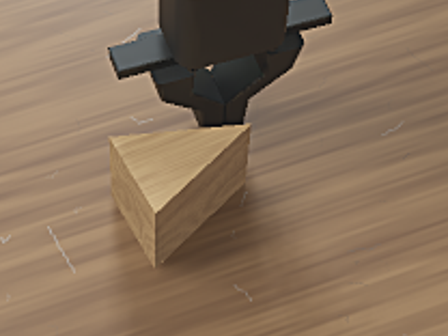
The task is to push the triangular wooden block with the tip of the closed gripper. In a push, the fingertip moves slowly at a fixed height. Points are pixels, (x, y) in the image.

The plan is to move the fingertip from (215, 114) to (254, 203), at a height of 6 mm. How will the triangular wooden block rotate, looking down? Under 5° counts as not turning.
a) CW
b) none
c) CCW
a
